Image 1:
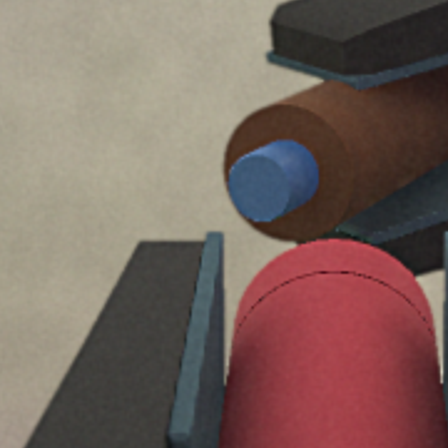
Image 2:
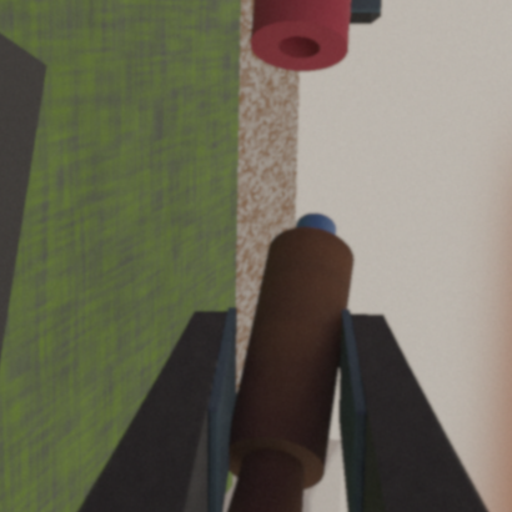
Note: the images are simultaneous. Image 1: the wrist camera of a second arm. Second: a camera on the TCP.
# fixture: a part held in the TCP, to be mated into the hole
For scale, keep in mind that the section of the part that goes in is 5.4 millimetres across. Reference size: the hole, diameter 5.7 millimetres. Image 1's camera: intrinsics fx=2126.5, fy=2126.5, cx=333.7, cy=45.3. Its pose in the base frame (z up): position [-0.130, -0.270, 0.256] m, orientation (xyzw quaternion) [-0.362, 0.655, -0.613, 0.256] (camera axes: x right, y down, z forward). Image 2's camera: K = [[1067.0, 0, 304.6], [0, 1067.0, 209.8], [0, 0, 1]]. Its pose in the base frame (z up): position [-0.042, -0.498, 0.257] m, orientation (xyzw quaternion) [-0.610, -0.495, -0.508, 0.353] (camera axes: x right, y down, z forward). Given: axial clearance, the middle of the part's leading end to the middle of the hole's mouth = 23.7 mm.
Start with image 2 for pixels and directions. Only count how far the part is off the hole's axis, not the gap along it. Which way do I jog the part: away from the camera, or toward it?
toward

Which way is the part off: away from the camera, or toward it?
away

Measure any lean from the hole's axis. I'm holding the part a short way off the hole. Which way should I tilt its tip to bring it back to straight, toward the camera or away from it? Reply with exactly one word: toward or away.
toward

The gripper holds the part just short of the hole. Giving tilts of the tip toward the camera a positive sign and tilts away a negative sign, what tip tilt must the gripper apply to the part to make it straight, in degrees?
+22°

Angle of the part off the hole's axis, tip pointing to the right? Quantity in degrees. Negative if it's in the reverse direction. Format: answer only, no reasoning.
5

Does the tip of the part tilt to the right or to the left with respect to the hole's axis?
right

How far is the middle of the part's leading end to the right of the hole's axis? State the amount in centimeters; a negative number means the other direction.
0.37

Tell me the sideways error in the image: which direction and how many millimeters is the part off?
Right, 3.7 mm
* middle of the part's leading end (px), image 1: [258, 188]
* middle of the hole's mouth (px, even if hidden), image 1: [334, 335]
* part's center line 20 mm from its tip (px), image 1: [355, 138]
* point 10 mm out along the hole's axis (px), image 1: [334, 285]
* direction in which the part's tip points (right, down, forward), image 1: [-0.38, 0.15, -0.91]
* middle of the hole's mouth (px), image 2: [299, 47]
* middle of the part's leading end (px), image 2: [316, 226]
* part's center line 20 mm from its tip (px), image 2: [294, 347]
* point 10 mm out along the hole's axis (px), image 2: [295, 113]
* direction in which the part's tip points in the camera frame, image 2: [0.14, -0.71, 0.69]
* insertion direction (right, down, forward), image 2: [0.05, -0.93, 0.37]
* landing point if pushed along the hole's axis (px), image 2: [325, 68]
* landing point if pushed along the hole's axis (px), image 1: [246, 290]

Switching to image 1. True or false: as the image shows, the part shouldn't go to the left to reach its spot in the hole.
True
